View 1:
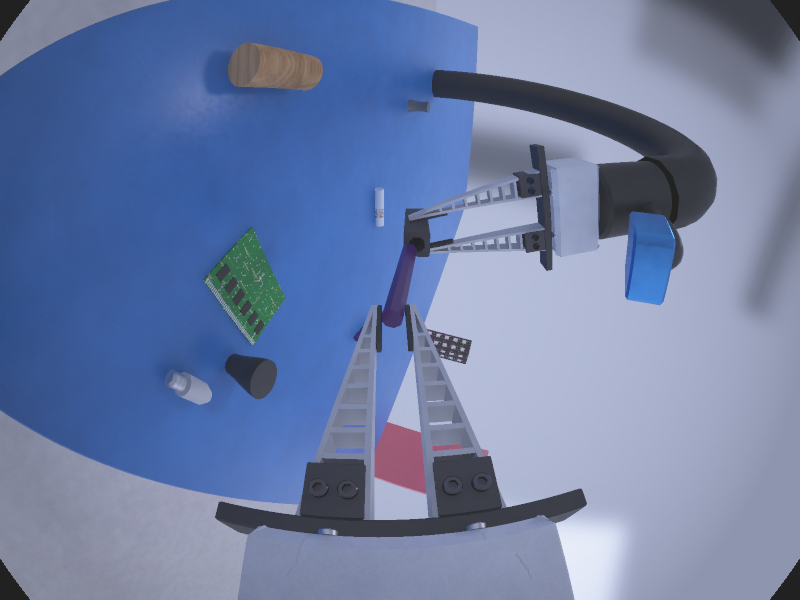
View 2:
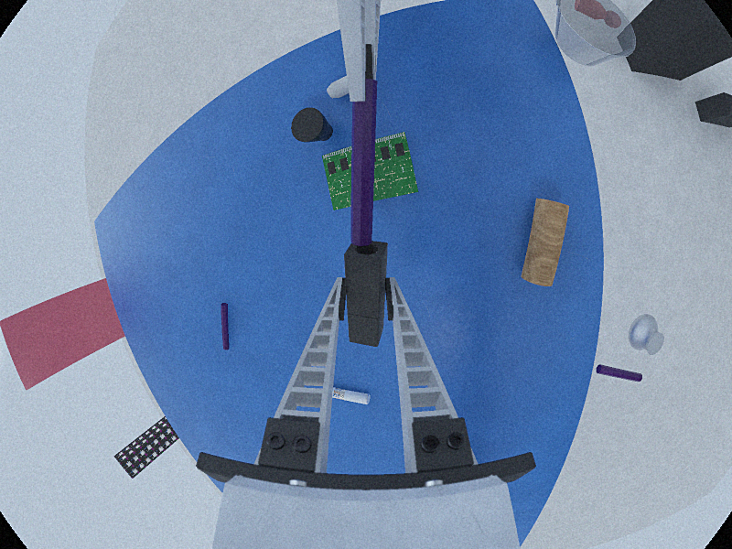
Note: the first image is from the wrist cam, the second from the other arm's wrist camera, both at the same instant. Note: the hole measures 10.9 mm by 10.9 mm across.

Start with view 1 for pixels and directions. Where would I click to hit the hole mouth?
[416, 244]
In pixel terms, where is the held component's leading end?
[409, 250]
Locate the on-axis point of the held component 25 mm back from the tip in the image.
[405, 266]
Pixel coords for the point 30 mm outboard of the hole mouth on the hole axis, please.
[417, 263]
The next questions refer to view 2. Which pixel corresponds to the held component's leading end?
[361, 242]
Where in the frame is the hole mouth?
[366, 248]
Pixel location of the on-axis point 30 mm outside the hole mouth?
[366, 190]
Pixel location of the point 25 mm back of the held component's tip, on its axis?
[362, 194]
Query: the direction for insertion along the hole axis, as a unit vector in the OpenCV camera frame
[0.00, 0.83, 0.56]
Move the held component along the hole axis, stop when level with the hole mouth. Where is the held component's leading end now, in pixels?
[361, 243]
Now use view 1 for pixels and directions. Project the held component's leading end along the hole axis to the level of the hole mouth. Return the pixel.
[409, 250]
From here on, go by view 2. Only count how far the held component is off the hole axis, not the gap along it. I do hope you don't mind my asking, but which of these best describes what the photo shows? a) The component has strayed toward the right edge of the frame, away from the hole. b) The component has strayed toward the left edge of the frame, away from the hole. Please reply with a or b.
b
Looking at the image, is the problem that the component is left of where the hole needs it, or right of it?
It's left of it.
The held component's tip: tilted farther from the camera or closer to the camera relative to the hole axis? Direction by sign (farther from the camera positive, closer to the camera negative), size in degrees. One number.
-5.1
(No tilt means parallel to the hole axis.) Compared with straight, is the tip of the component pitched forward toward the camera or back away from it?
The tip is pitched forward toward the camera.
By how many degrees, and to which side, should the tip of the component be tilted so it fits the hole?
1.6° to the right
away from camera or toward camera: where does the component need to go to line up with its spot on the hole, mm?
toward camera, 6 mm
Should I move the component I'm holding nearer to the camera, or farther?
I should move it nearer.
